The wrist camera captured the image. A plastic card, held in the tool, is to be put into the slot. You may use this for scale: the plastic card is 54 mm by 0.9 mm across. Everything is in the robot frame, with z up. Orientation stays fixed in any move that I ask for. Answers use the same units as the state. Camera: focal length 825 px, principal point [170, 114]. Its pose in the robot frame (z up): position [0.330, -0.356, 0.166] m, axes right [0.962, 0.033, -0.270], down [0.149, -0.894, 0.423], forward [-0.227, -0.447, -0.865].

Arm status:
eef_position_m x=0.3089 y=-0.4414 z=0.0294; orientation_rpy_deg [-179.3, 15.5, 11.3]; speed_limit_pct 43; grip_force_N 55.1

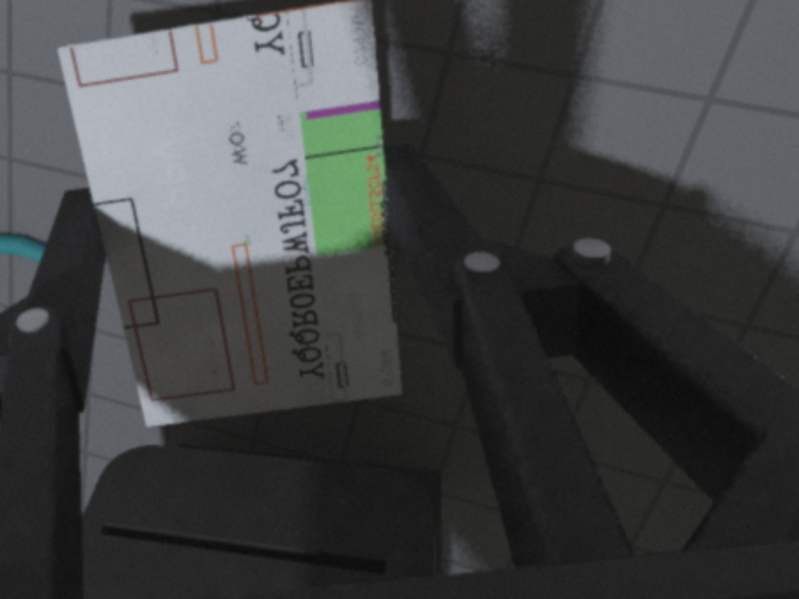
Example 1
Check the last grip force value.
55.1 N
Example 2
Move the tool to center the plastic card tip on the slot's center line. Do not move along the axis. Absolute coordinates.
x=0.3046 y=-0.4422 z=0.0537
